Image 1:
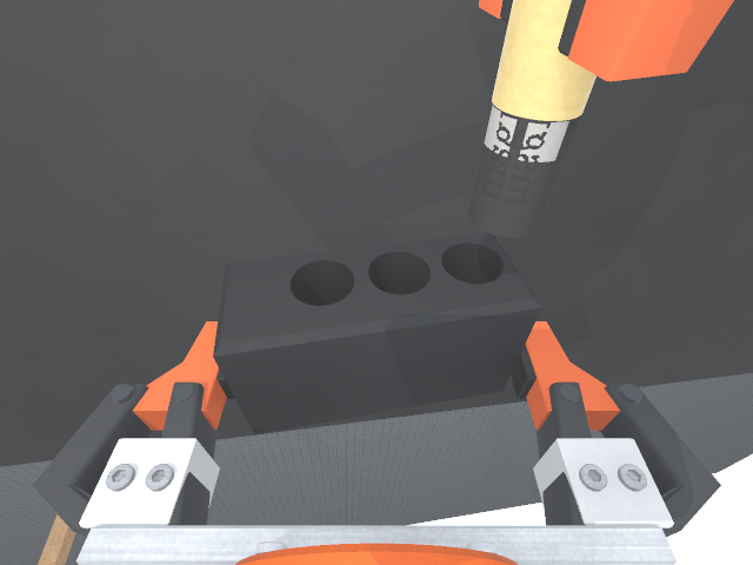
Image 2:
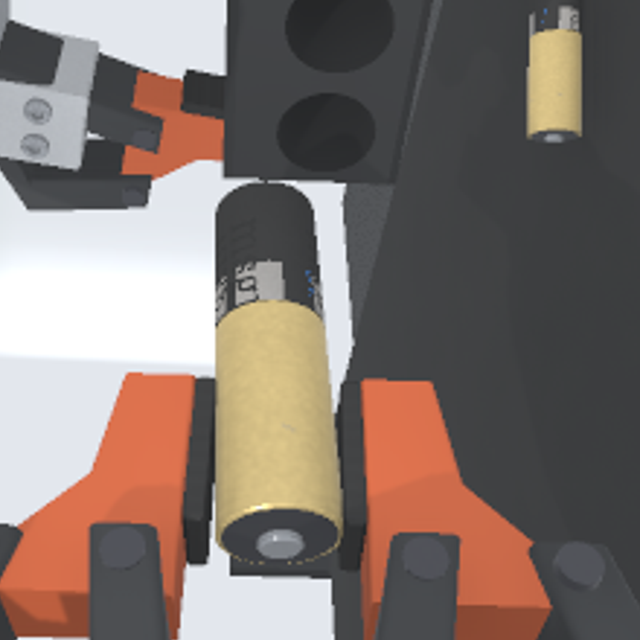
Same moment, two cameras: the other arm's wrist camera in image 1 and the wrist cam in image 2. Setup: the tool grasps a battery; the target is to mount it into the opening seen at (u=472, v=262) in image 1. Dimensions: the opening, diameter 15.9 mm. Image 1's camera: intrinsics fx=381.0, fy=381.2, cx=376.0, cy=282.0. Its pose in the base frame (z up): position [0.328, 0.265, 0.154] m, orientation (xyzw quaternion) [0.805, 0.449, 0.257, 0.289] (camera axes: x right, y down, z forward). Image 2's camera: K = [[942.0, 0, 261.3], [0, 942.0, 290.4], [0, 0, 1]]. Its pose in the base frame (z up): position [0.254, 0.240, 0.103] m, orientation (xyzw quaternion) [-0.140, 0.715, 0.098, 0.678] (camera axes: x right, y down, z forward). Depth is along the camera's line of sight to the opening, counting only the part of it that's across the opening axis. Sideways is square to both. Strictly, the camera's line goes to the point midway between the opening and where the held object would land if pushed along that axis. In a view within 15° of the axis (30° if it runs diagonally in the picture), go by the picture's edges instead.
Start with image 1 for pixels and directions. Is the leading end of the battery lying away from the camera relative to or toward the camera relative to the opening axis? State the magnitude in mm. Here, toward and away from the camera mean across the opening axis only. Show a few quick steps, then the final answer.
Image 1: leading end at [502, 218], opening at [472, 262]
Image 2: leading end at [264, 215], opening at [326, 134]
Let g be the gap along the axis, d the offset away from image 1's camera, and s the offset to the right in image 1
s ≈ 4.1 mm
In image 1 it looks 9.9 mm out along the axis: 0.76 g + 0.65 d - 0.02 s = 9.9
In image 2 it looks -9.7 mm across the axis (right is positive): 0.77 d - 0.64 s = -9.7
Solving: g = 21.0 mm, d = -9.2 mm
Answer: toward, 9.2 mm
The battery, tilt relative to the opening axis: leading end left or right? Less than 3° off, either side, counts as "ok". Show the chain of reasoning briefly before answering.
Leading end at [502, 218]
30 mm back along its center line: [552, 47]
If it were straight, that would be at [551, 49]
The difference has a component of 1.6 px right
At about 7.14 px/mm, that's 1.6 / 7.14 = 0.2 mm
Its back end leans asin(0.2 / 30) = 0° that way
Answer: ok
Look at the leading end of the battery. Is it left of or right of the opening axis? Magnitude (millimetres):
right, 4.1 mm
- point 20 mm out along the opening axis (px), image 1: [488, 195]
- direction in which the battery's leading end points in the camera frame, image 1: [-0.02, 0.73, 0.68]
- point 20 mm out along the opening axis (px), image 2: [332, 219]
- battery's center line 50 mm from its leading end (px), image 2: [280, 538]
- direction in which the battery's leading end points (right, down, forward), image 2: [-0.03, -0.76, 0.65]
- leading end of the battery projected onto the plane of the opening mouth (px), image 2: [264, 125]
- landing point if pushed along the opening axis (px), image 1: [482, 290]
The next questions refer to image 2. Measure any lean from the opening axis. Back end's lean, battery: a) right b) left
a
